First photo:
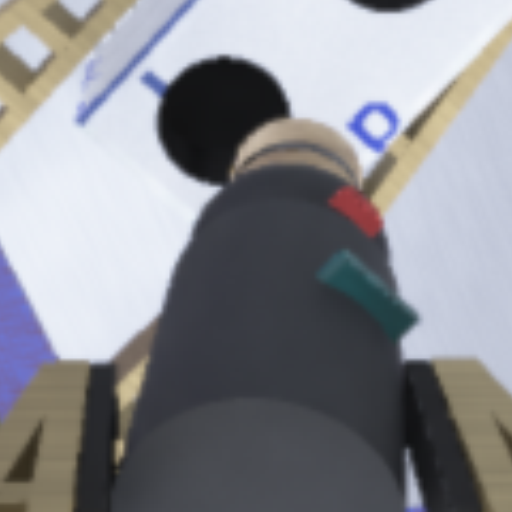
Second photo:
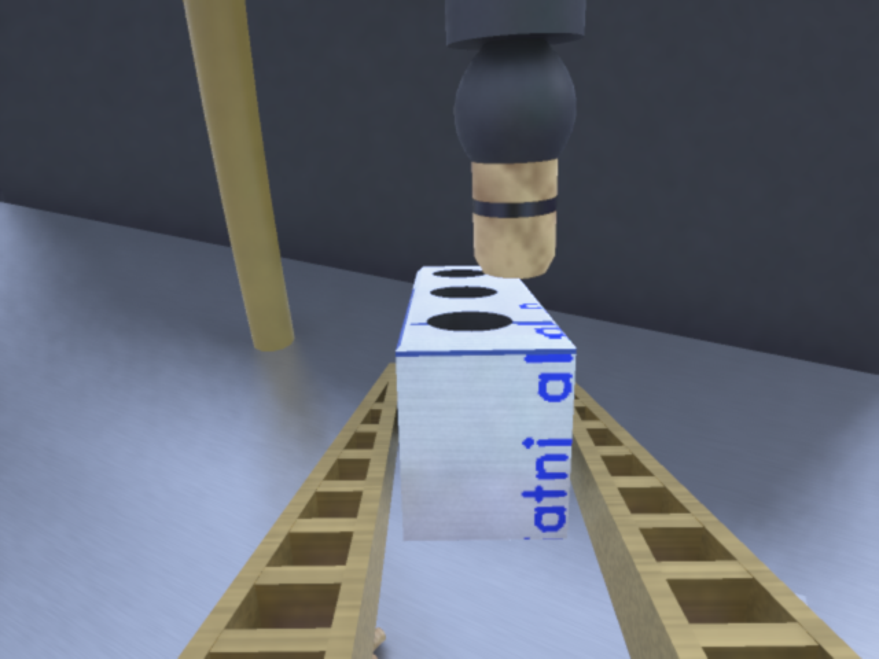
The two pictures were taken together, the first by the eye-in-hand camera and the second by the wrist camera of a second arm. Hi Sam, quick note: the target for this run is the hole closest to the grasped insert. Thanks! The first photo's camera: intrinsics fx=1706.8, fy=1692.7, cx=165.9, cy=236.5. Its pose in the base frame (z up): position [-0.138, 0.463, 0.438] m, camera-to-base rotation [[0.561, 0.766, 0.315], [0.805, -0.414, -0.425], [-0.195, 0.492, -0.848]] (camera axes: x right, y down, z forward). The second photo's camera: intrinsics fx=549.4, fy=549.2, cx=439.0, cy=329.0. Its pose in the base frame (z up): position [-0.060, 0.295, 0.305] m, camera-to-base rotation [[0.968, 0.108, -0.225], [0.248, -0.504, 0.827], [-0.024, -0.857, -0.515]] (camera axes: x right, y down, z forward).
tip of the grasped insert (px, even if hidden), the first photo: (298, 171)
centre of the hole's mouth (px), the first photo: (223, 121)
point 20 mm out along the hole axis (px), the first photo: (228, 165)
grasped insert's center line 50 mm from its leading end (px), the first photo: (277, 354)
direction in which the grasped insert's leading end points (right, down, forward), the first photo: [0.11, -0.38, 0.92]
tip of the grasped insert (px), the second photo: (514, 269)
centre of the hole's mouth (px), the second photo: (469, 320)
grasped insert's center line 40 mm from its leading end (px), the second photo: (514, 38)
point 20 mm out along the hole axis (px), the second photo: (468, 215)
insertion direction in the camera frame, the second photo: [0.02, 0.97, 0.25]
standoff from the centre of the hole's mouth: 9.3 mm
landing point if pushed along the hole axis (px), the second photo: (513, 316)
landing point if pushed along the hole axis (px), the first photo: (293, 150)
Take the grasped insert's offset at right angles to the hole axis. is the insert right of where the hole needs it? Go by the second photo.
yes
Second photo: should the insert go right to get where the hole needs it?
no
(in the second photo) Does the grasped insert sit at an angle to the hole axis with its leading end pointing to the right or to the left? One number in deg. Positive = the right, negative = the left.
1
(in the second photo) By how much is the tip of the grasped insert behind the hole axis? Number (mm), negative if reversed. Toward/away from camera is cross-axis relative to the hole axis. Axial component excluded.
3.8
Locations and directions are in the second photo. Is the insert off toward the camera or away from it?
away
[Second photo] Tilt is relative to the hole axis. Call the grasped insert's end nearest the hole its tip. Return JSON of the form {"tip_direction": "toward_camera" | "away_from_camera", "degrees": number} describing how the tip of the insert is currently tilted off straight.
{"tip_direction": "away_from_camera", "degrees": 7}
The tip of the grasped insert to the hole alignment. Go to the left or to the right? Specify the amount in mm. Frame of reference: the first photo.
left, 8.6 mm
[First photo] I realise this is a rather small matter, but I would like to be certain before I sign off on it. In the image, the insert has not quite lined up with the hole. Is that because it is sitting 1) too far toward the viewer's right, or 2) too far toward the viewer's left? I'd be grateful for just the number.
1
